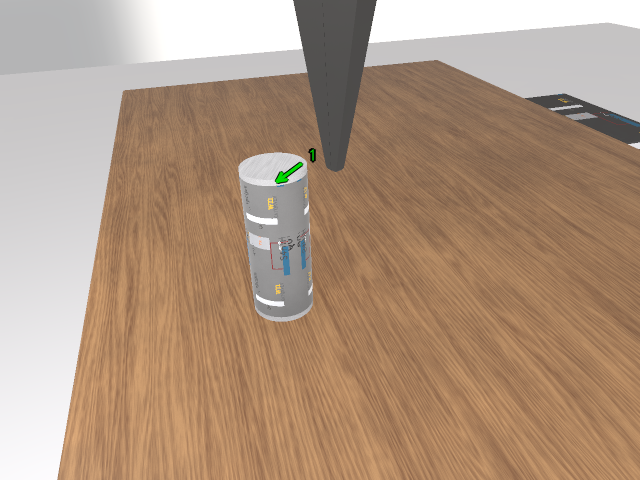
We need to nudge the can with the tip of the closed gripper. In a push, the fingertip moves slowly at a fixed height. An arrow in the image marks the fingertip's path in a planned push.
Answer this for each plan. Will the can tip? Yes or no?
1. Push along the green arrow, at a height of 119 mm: Yes
